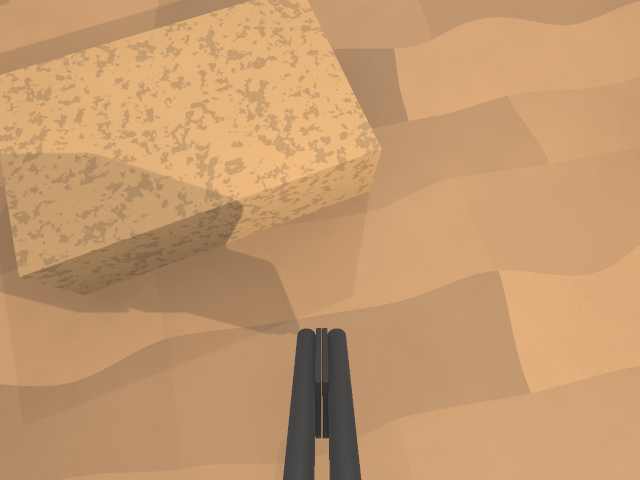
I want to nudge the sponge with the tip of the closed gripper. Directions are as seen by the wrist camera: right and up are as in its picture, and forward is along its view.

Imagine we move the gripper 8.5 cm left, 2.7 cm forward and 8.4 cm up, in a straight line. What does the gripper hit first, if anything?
The sponge

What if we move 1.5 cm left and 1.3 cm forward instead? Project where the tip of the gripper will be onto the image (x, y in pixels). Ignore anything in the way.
[270, 340]
